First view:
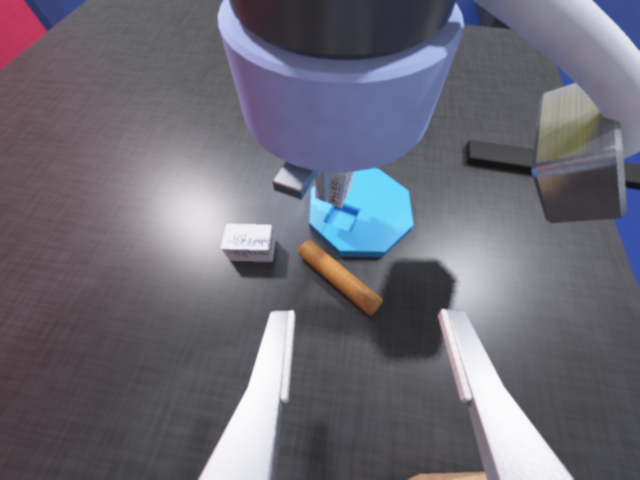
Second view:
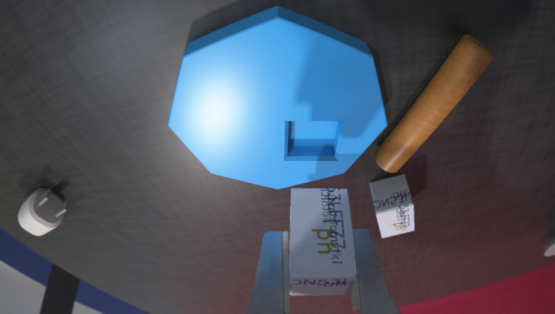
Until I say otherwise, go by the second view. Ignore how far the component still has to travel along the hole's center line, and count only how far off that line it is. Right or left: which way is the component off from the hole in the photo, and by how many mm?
Left, 0.9 mm

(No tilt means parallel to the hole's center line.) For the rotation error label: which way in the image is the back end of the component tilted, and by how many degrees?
Left, 2°

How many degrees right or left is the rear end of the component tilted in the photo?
2° left.

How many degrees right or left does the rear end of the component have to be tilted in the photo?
2° right.

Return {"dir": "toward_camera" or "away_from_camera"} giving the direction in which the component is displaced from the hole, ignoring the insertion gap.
{"dir": "away_from_camera"}

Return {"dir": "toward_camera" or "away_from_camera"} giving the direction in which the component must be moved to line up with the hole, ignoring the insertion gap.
{"dir": "toward_camera"}

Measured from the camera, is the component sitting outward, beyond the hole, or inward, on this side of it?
Outward

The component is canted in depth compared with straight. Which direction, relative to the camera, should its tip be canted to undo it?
Toward the camera

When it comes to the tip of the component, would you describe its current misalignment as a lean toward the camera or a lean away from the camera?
Away

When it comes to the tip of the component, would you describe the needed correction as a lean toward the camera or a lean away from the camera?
Toward
